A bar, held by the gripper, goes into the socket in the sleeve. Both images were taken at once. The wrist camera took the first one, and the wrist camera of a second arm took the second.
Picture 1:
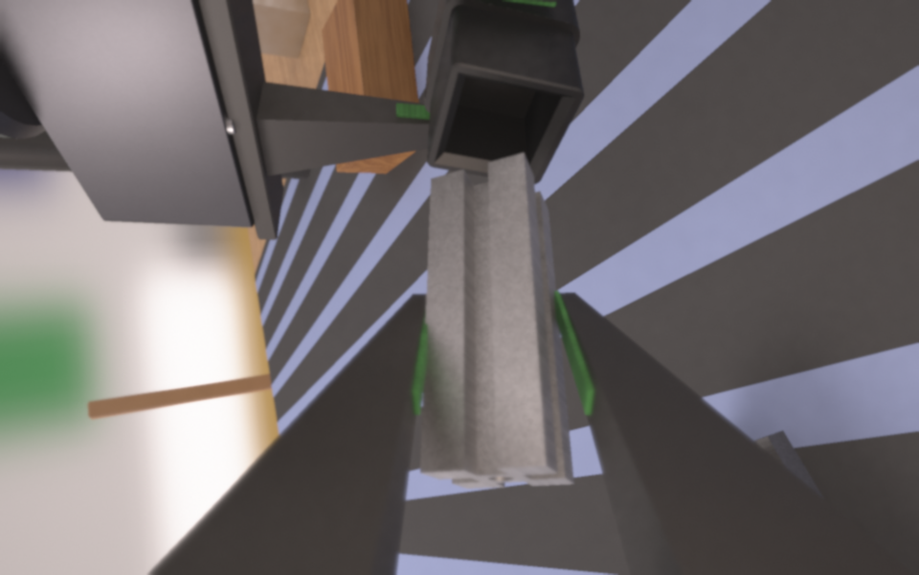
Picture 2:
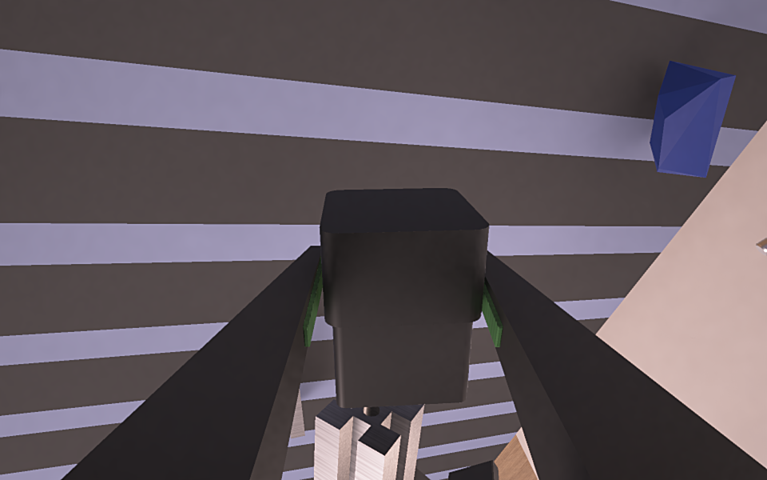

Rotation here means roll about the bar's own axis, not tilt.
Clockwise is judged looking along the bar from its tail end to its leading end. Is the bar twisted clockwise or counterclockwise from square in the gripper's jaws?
Counterclockwise
